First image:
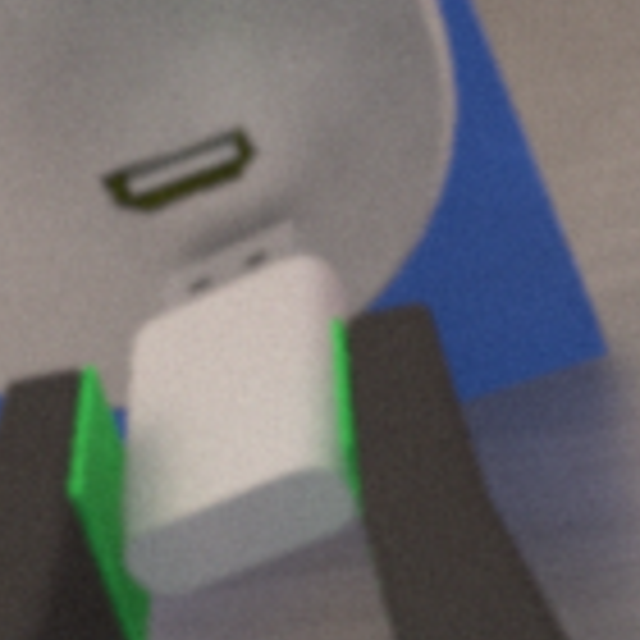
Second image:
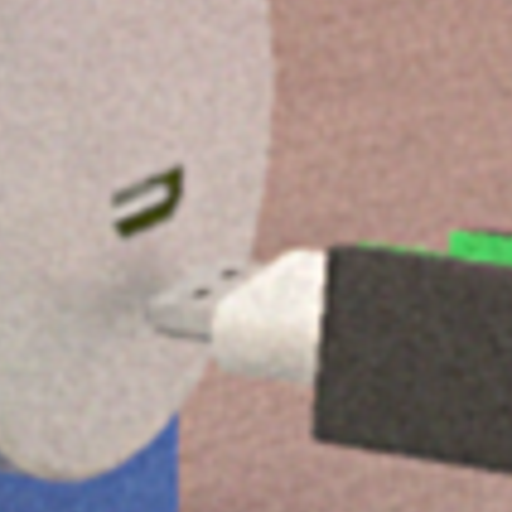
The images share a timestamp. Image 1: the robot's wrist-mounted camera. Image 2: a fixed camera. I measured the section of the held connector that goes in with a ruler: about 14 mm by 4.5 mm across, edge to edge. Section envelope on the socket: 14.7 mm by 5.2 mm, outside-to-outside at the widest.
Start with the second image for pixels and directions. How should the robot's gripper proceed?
Roll the held connector 6° clockwise, as seen from its back end. Shift the held connector 9.3 mm toward the top of the picture and 4.4 mm nearer to the camera. Then guide it straight in.
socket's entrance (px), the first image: (182, 173)
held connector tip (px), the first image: (238, 264)
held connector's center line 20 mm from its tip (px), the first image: (238, 389)
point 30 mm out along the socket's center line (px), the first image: (173, 360)
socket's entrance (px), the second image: (147, 204)
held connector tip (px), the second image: (180, 299)
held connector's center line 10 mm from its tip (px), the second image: (265, 311)
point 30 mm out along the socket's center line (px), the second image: (408, 239)
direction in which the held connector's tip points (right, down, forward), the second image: [-0.90, -0.15, 0.40]
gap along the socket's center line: 2.9 mm
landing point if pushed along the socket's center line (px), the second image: (155, 295)
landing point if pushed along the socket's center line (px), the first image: (238, 248)
